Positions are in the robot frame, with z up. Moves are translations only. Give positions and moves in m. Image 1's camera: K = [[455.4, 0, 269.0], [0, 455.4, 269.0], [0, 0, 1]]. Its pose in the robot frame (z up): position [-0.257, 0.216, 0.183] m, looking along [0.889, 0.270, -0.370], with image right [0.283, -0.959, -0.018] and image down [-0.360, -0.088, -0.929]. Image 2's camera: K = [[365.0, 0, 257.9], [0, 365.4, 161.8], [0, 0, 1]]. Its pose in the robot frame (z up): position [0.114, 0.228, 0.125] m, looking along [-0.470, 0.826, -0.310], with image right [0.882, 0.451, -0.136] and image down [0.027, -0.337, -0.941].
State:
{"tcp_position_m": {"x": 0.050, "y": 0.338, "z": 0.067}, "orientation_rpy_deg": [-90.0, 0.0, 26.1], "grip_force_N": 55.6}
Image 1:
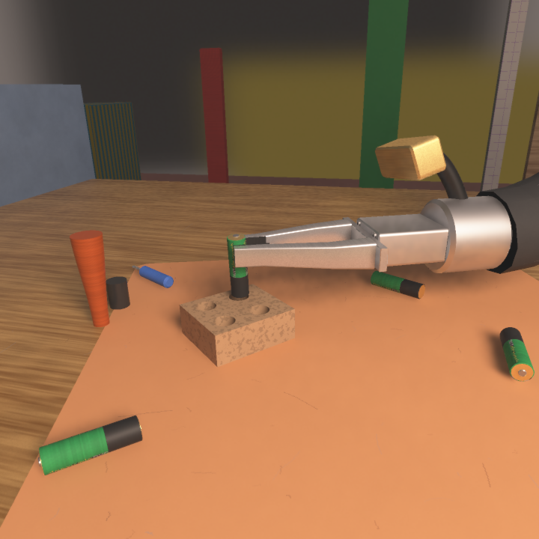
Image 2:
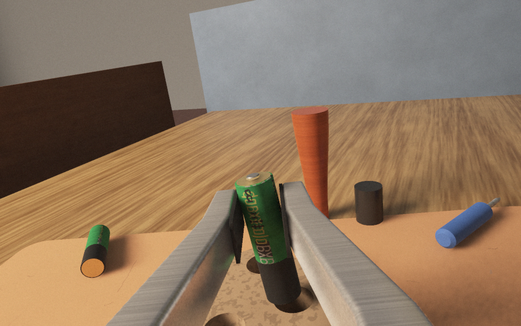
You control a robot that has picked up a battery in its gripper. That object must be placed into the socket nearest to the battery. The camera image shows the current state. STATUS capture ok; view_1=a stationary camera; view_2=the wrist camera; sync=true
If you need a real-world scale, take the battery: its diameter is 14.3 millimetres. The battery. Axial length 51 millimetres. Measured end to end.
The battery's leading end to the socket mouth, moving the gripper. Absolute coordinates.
{"x": 0.053, "y": 0.340, "z": 0.063}
